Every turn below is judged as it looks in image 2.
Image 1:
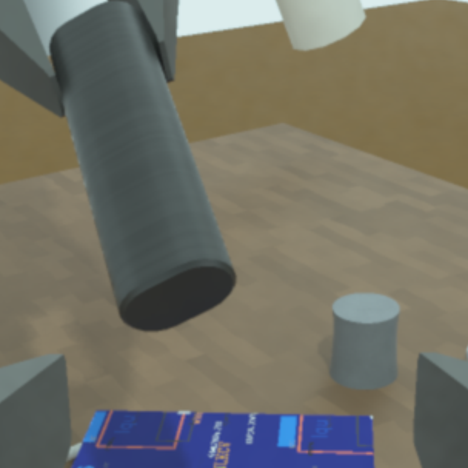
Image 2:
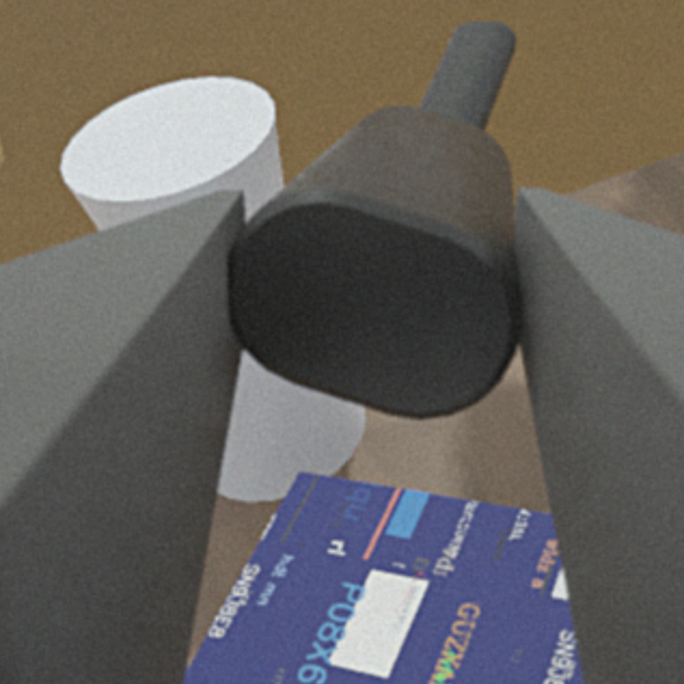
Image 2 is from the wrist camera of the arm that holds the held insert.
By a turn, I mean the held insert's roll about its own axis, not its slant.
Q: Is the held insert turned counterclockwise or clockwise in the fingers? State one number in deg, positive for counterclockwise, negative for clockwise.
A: -17.5
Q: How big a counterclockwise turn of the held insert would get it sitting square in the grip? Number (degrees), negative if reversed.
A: +17.5
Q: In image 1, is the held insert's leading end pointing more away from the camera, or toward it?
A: toward
